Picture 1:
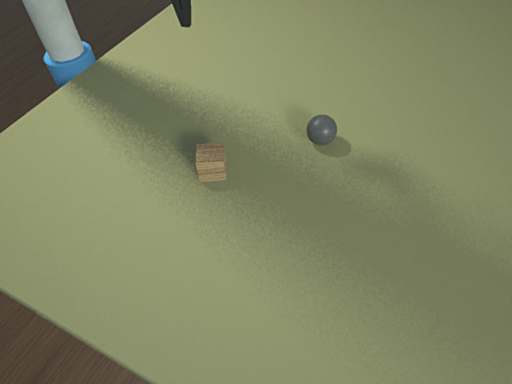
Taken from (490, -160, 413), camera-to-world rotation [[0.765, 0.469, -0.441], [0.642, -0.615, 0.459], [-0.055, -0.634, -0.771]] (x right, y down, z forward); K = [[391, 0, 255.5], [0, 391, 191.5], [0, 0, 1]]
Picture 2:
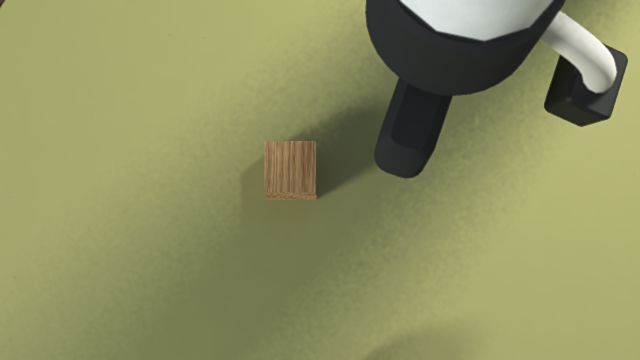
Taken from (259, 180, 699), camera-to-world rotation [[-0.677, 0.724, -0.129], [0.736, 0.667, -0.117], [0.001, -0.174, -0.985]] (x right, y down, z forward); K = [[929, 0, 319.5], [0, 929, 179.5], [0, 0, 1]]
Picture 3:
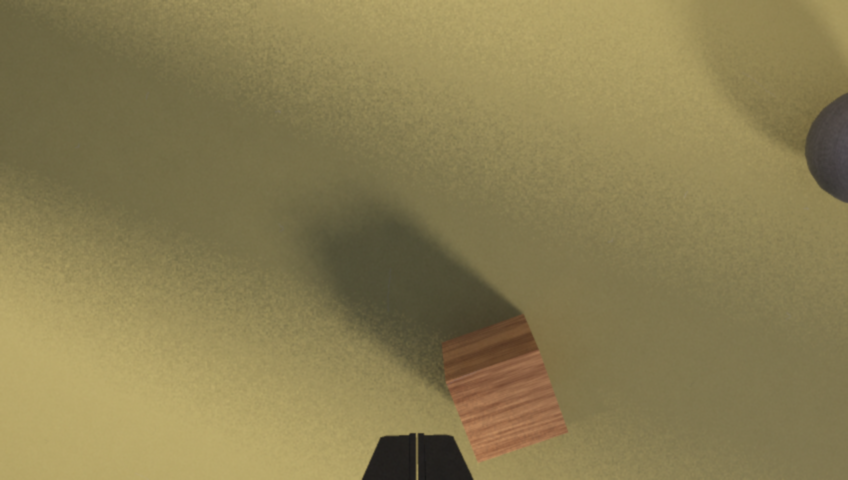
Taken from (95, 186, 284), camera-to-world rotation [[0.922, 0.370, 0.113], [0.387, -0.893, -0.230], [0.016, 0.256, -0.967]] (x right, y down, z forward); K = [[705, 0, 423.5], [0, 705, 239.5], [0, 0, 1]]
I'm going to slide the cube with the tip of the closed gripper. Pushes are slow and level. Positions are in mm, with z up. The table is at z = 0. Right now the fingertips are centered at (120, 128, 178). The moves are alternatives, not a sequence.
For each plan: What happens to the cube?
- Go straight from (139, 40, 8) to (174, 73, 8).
It slides along with almost no turn.
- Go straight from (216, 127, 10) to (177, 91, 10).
It slides, and turns counterclockwise by about 35° (seen from above).
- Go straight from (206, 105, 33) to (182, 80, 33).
It slides along with almost no turn.
